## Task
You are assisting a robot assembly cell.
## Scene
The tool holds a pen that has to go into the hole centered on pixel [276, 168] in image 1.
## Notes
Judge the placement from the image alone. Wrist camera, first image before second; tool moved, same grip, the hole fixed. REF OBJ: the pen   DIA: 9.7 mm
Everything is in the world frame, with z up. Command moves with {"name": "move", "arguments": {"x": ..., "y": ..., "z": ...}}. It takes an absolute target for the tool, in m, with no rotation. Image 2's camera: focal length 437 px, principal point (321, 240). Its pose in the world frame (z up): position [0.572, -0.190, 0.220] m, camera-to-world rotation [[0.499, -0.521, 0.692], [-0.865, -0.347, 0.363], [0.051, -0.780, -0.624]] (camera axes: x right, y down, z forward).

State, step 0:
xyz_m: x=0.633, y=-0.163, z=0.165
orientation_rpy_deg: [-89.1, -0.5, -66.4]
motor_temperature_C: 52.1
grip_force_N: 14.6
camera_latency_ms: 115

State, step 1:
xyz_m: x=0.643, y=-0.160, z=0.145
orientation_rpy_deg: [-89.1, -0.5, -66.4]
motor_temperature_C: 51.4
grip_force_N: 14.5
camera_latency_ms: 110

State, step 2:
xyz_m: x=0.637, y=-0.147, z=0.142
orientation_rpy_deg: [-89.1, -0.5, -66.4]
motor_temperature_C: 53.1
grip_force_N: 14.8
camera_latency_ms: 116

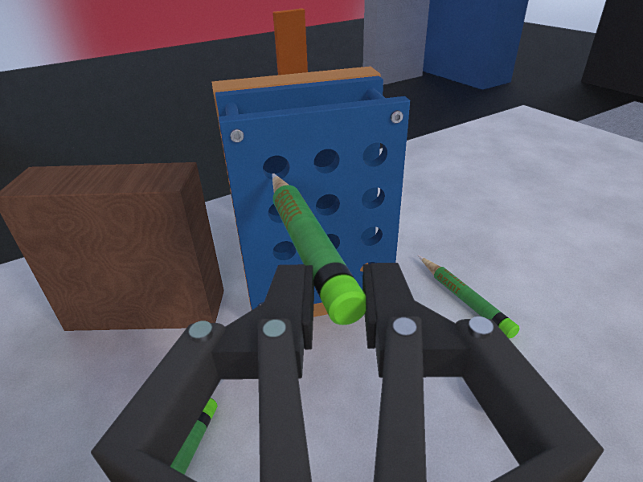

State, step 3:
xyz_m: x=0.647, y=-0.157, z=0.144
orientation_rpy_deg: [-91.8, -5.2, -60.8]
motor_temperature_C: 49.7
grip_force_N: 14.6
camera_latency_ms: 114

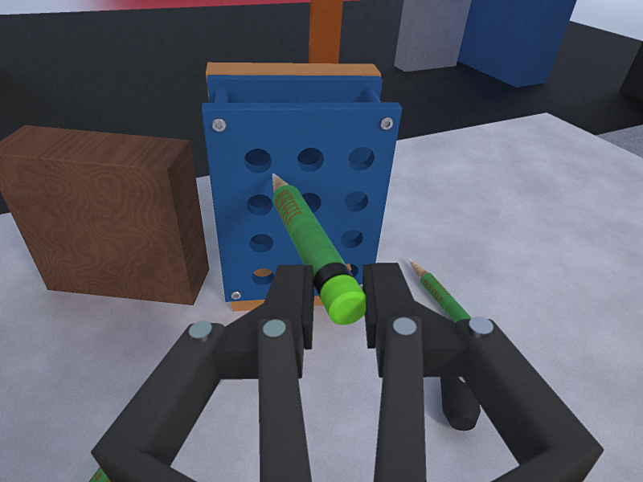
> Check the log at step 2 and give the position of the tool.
x=0.637, y=-0.147, z=0.142
